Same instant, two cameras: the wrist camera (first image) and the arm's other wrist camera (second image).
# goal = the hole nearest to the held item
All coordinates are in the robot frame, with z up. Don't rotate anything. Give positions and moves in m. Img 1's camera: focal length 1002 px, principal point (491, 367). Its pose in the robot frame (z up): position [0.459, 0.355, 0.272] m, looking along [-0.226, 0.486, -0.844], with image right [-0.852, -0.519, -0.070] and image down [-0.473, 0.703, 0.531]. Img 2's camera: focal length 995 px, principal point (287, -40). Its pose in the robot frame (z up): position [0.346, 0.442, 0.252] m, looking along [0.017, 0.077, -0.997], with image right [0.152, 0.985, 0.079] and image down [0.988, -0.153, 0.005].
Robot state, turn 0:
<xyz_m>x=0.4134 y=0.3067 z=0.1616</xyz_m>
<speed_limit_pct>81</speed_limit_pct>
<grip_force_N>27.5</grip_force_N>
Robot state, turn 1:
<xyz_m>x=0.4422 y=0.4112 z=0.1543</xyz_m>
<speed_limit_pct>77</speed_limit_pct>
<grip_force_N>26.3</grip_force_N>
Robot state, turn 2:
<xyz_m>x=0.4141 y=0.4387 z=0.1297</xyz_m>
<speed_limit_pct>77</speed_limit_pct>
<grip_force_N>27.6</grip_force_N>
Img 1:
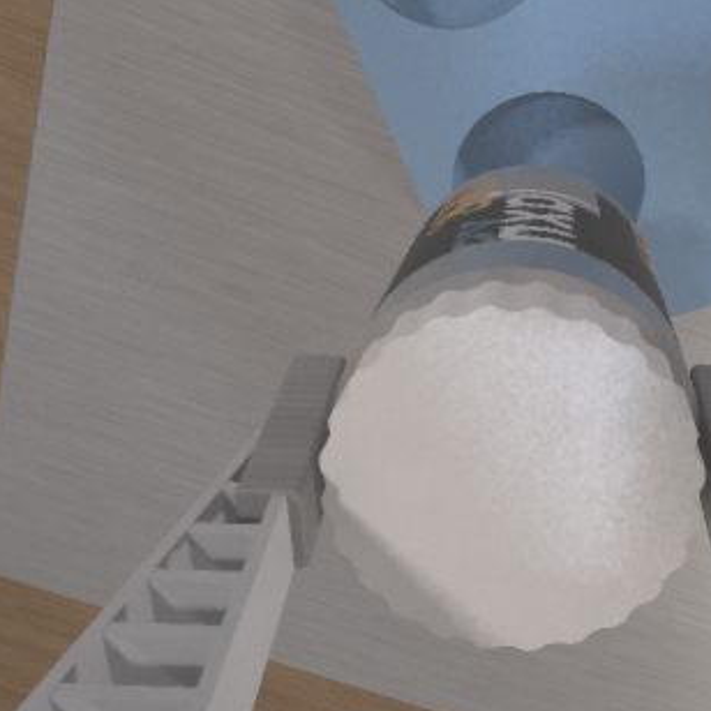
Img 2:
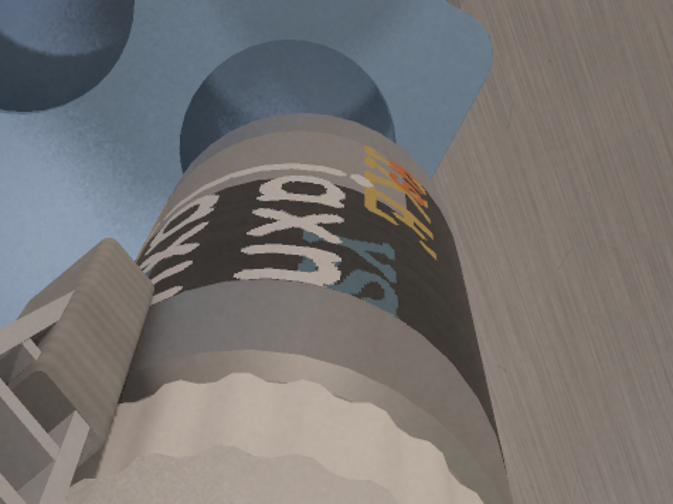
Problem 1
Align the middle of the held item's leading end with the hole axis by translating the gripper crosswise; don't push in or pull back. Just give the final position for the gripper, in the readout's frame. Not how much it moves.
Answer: x=0.4086 y=0.4421 z=0.1297
